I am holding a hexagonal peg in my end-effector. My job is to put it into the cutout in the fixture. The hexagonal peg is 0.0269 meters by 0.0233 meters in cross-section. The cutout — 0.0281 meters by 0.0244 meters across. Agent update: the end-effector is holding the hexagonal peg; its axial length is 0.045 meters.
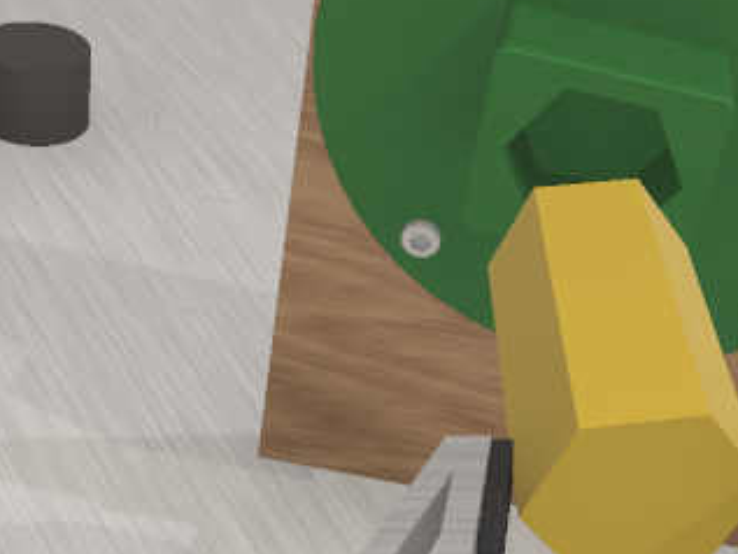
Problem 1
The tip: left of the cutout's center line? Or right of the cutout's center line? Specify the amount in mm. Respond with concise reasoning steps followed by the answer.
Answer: Tip at x=588, y=256, cutout at x=593, y=168
Gap along the axis ≈ 26.3 mm
Pushed straight in, it lands at x=595, y=159
Its miss has a component of 1.4 px right
Scale that way ≈ 6.59 px/mm
Offset = 1.4 / 6.59 = 0.2 mm
=> 0.2 mm right

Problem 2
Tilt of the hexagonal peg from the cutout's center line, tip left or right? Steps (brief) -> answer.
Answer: Tip at x=588, y=256
30 mm back along its center line: x=622, y=406
If it were straight, that would be at x=577, y=400
The difference has a component of 45.6 px right
At about 8.66 px/mm, that's 45.6 / 8.66 = 5.3 mm
Its rear end leans asin(5.3 / 30) = 10° that way, so its tip points left
=> Left

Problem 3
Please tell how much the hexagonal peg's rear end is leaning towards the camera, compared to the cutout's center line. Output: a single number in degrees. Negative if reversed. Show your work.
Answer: If it were straight, the hexagonal peg would be seen about 34° from end-on
It's seen about 36° from end-on
Its rear end leans 36 - 34 = 2° farther from the camera, so its tip points closer to the camera
=> -2

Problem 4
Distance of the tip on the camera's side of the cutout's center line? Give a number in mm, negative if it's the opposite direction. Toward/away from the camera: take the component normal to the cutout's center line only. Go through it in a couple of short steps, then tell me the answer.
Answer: Tip at x=588, y=256, cutout at x=593, y=168
Gap along the axis ≈ 26.3 mm
Pushed straight in, it lands at x=595, y=159
Its miss has a component of 8.9 px closer to the camera
Scale that way ≈ 5.74 px/mm
Offset = 8.9 / 5.74 = 1.6 mm
=> 1.6

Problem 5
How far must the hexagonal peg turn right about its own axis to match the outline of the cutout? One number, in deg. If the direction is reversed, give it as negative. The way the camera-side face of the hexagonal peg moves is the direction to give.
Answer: 14

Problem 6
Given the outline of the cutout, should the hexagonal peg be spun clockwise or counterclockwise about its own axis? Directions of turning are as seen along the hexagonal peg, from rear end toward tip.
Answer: Clockwise
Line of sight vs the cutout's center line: 30 degrees
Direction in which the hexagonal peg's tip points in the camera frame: [-0.16, -0.58, 0.80]
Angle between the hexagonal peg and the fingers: 10 degrees
